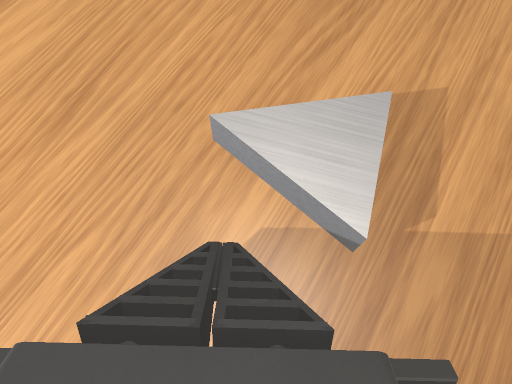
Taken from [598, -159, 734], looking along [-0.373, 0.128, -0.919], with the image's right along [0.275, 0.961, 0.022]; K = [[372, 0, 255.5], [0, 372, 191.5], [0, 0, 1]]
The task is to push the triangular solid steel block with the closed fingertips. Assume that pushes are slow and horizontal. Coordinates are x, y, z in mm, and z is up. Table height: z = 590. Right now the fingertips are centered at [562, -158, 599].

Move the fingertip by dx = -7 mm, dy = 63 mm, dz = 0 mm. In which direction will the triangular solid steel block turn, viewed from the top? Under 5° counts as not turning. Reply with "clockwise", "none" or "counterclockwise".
counterclockwise

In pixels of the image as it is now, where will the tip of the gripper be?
[372, 190]

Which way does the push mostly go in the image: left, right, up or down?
right

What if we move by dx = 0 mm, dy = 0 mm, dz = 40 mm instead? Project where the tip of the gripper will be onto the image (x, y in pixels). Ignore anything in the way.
[214, 209]

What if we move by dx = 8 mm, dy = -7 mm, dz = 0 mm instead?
[209, 273]

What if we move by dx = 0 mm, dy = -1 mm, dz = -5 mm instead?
[222, 251]
